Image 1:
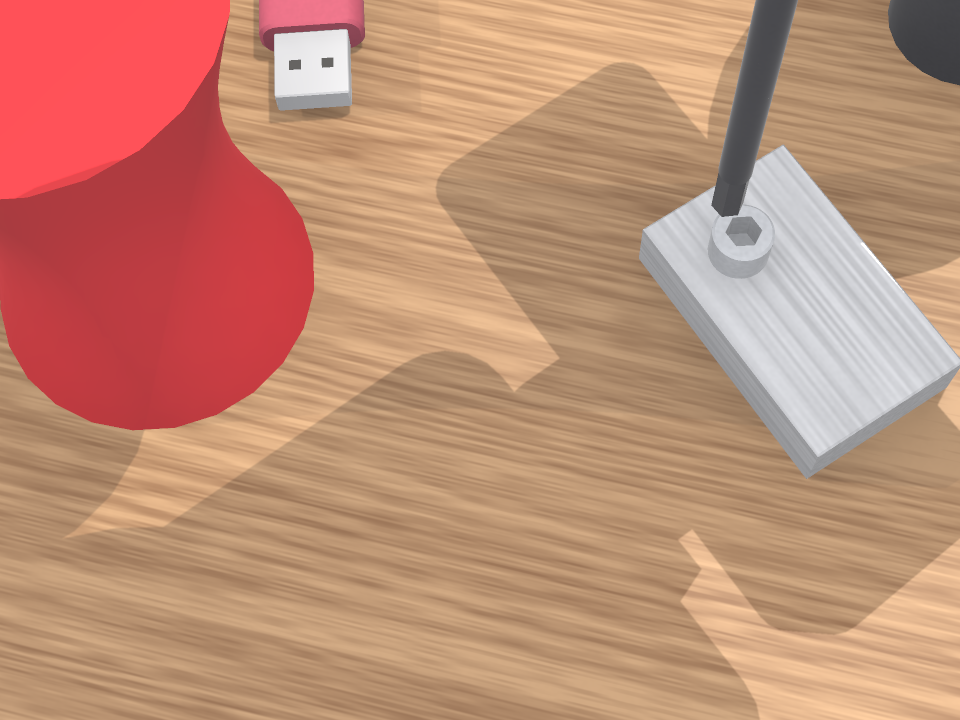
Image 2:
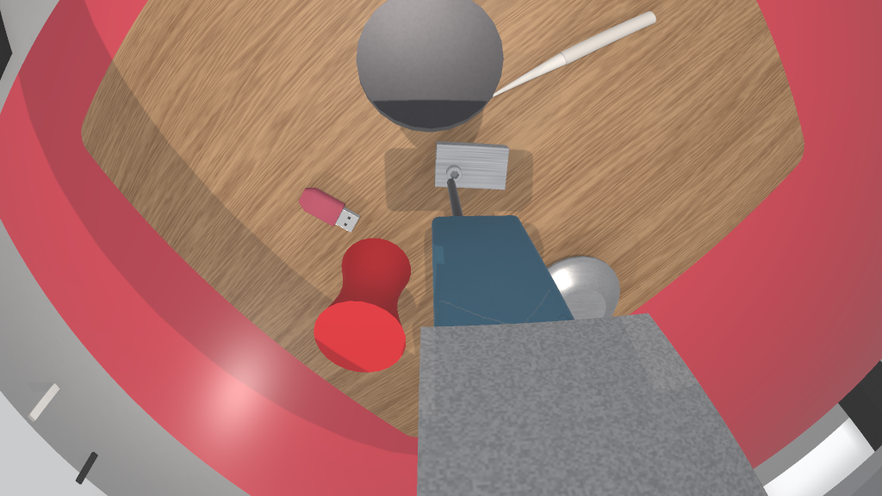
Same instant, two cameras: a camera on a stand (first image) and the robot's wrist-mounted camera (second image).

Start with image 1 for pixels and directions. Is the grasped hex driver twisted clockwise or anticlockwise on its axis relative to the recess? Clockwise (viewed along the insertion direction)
anticlockwise

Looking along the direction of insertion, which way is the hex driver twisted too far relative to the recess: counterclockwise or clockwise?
counterclockwise

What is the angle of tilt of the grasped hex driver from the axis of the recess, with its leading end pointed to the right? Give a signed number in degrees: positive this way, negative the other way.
0

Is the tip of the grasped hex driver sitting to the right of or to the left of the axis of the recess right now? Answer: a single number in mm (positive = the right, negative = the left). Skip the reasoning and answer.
-3

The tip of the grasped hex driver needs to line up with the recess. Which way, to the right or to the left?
right

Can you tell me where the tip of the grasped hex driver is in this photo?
(727, 204)

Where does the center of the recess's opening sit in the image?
(743, 231)

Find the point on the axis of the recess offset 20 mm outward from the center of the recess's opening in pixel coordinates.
(762, 164)

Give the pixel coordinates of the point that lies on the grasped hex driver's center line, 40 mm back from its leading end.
(765, 47)

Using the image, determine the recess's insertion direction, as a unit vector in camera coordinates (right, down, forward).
[0.03, 0.37, 0.93]

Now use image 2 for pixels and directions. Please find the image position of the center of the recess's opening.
(454, 175)

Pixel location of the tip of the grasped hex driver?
(450, 181)

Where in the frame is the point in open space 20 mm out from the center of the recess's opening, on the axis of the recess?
(457, 184)

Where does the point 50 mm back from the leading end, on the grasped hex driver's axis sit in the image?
(457, 213)

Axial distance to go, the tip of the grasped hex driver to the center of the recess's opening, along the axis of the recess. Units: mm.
7 mm

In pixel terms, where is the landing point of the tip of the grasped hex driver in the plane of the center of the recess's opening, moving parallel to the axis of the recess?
(450, 178)

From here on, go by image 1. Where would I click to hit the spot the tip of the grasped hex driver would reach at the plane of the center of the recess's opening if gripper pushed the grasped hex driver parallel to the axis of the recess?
(721, 226)
